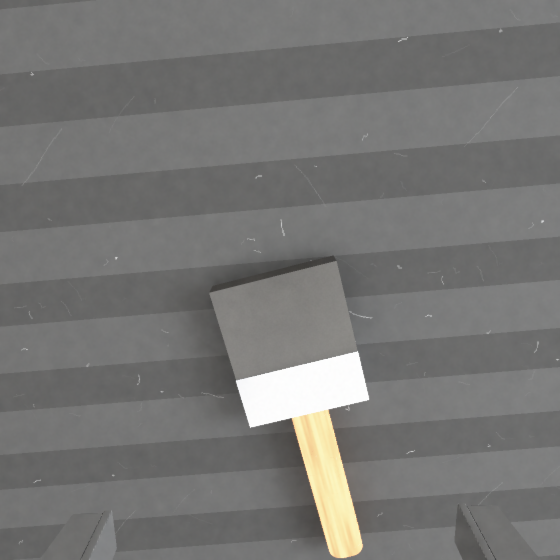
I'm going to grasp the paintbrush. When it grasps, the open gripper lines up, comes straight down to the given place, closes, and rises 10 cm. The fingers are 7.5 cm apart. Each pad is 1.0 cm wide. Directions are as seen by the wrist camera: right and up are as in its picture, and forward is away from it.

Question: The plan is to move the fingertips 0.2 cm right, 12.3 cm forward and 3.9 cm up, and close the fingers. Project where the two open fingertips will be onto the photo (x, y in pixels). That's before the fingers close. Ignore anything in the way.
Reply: [207, 313] and [365, 310]

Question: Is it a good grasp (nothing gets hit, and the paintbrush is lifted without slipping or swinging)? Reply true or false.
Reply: true

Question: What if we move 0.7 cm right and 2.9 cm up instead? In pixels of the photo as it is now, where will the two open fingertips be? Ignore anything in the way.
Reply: [146, 396] and [486, 389]

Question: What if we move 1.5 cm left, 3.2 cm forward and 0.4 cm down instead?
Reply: [102, 485] and [364, 480]
